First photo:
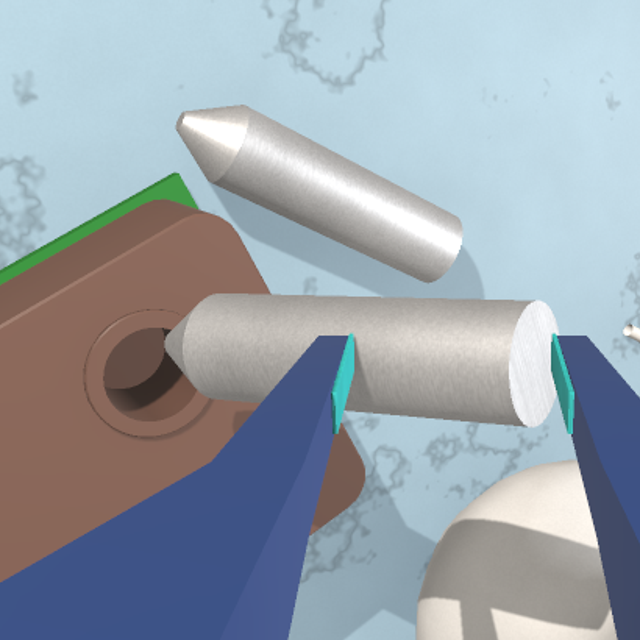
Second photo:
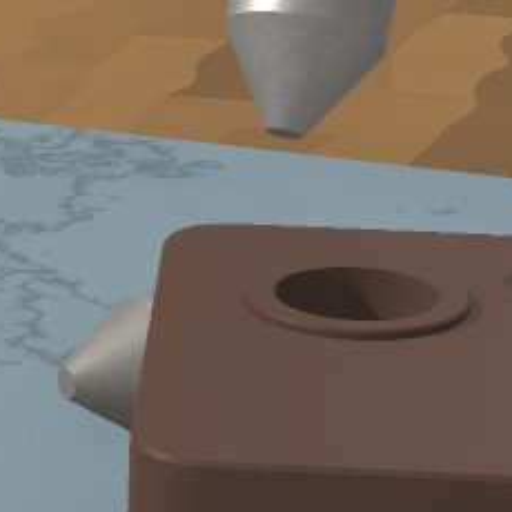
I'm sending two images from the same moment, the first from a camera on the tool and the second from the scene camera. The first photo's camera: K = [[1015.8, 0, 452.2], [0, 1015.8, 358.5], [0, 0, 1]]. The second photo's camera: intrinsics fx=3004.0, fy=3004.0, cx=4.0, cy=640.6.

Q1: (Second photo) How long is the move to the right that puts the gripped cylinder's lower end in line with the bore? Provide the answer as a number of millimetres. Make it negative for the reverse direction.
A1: 12
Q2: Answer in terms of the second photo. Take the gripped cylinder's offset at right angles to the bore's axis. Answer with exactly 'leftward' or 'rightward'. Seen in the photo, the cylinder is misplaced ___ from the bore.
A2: leftward
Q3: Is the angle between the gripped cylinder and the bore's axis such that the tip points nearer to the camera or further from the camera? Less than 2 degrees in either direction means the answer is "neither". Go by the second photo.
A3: nearer
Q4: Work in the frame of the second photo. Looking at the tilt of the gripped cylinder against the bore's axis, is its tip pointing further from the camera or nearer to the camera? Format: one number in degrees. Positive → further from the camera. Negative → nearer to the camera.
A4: -30
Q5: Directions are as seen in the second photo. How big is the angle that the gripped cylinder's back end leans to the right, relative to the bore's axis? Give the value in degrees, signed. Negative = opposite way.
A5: 9
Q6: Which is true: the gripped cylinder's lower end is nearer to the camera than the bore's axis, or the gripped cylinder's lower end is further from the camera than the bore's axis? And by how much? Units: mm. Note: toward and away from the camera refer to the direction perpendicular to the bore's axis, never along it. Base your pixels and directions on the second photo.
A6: further, 5 mm
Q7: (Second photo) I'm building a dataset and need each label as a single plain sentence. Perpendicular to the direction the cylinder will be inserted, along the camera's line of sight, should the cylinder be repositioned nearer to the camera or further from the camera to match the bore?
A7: It should be repositioned nearer to the camera.
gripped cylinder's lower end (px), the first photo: [173, 343]
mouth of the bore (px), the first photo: [153, 375]
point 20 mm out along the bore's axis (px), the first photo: [176, 395]
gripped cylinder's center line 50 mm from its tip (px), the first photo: [357, 354]
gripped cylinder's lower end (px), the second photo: [284, 133]
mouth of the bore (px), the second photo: [356, 293]
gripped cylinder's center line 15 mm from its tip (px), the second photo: [306, 32]
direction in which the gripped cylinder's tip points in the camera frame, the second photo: [-0.21, 0.97, -0.07]
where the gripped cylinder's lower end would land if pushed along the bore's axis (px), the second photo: [276, 278]
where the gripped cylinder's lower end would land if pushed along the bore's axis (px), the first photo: [148, 324]
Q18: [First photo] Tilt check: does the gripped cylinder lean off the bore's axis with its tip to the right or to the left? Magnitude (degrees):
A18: left, 31 degrees
